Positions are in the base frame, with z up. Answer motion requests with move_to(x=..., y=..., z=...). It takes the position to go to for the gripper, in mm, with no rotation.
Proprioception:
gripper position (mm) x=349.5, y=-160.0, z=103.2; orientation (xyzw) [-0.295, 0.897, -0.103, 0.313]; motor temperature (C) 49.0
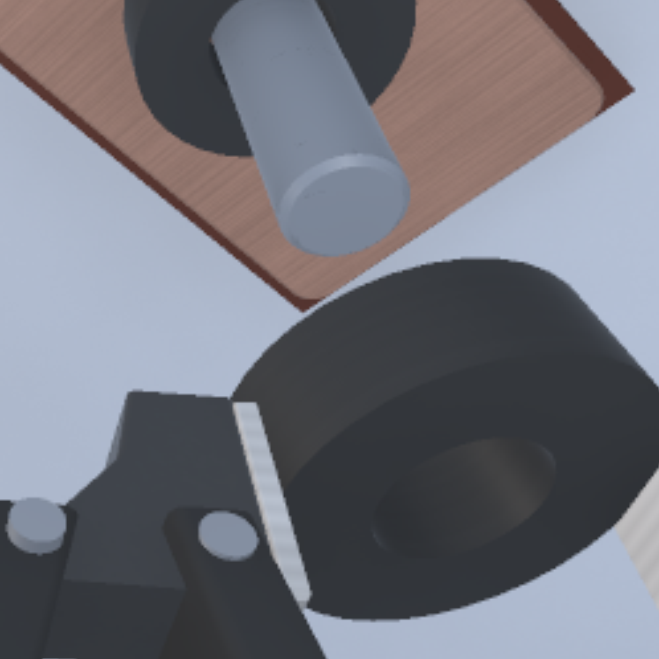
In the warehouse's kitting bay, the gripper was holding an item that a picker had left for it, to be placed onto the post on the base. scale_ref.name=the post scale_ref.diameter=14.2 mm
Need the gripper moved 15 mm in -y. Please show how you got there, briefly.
Now at x=349.5, y=-160.0, z=103.2
Move by x=0.0, y=-15.0, z=0.0
x: 349.5 + 0.0 = 349.5
y: -160.0 - 15.0 = -175.0
z: 103.2 + 0.0 = 103.2
So: move_to(x=349.5, y=-175.0, z=103.2)
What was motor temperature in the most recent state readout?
49.0 C
